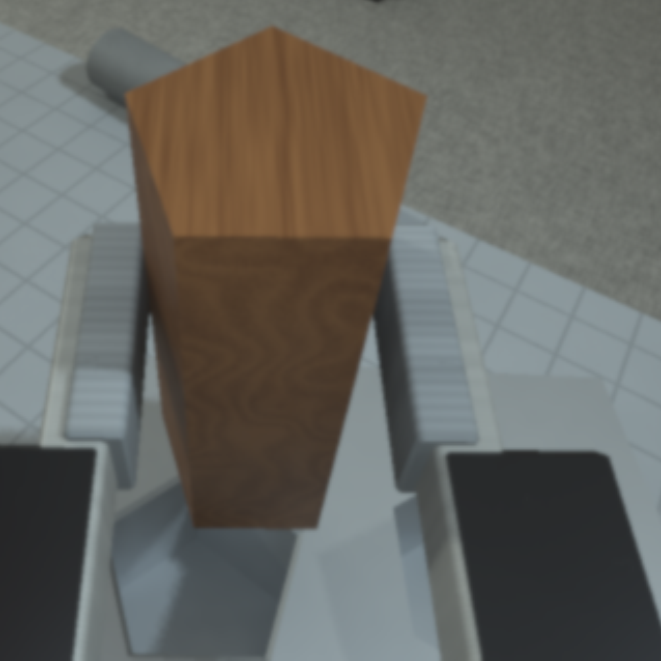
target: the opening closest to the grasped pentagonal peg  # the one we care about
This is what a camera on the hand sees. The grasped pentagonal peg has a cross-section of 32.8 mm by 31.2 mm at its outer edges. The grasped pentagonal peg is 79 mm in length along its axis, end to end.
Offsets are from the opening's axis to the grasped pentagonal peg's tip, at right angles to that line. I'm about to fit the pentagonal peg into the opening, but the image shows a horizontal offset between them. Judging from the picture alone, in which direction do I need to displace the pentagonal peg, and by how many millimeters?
Left, 6.4 mm.
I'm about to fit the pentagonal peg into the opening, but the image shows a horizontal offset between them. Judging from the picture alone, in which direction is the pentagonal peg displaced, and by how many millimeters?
Right, 6.4 mm.
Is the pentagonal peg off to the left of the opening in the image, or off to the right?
It's off to the right.
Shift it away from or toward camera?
Toward
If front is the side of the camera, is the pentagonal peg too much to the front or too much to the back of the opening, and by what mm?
Too much to the back, 11.2 mm.
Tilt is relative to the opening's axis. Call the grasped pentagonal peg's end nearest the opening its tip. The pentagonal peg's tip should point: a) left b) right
a
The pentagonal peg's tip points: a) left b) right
b
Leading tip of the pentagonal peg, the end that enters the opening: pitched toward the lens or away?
Away
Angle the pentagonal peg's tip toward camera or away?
toward
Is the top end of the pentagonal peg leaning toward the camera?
Yes
